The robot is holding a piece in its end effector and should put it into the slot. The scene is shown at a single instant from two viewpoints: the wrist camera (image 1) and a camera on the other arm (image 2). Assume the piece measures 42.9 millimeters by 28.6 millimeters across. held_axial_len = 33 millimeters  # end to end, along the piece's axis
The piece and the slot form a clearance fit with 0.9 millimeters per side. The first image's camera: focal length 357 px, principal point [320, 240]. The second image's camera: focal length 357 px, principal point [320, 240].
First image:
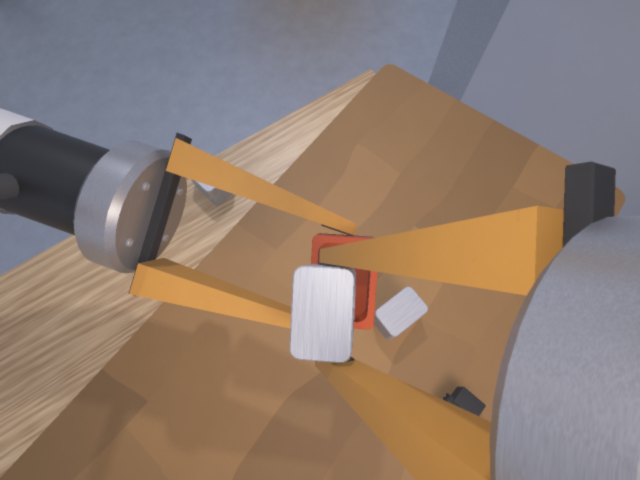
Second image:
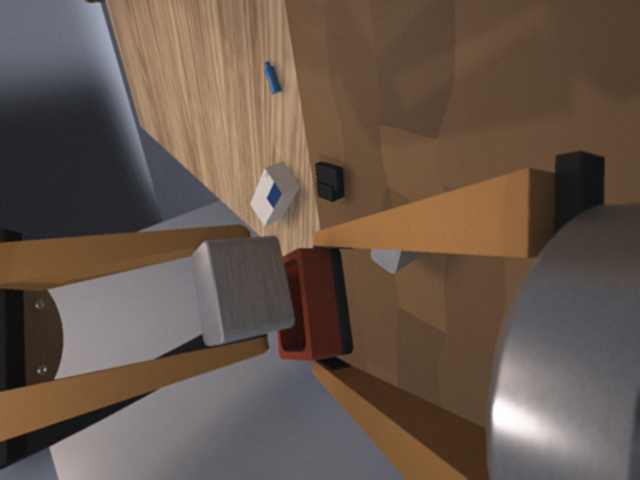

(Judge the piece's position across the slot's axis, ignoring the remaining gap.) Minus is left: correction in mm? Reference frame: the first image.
7.8 mm
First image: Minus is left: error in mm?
-7.8 mm
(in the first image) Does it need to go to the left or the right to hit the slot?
right
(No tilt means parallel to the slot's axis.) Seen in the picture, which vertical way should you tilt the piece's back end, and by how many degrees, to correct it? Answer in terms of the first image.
Down, 6.3°
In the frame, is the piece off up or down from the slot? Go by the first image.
down
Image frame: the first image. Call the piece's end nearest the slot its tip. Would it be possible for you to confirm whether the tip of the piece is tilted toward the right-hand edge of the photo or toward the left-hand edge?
It is tilted toward the right-hand edge.
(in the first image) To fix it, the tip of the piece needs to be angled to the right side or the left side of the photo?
It needs to be angled to the left side.
